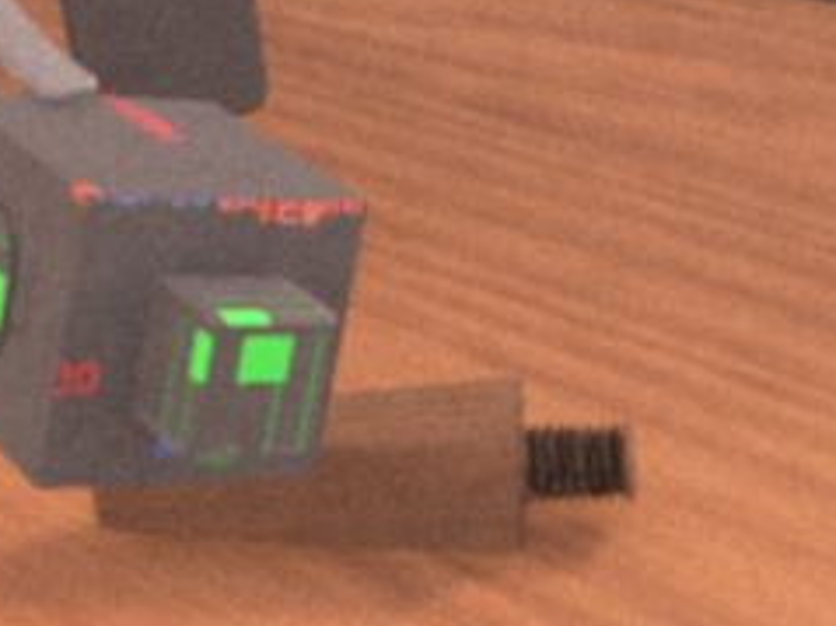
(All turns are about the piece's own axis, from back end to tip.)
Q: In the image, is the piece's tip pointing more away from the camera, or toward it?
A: Toward
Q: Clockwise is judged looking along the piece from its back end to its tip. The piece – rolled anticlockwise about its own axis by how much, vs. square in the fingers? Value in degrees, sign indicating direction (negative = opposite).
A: 19
